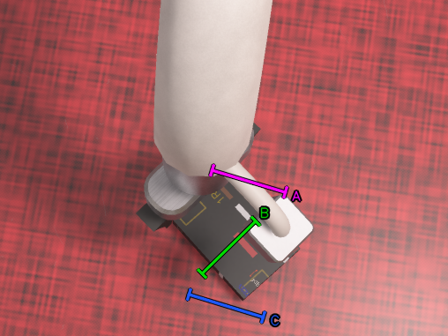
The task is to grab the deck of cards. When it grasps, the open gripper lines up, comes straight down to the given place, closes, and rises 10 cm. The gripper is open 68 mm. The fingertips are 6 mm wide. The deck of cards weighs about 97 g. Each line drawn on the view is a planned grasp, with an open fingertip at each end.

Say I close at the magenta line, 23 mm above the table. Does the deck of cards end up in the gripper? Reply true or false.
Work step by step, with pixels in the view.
Open fingertips: (212, 170) and (285, 192)
Way in: clear.
Between the pads: nothing. They close 4 mm short of it.
Answer: false
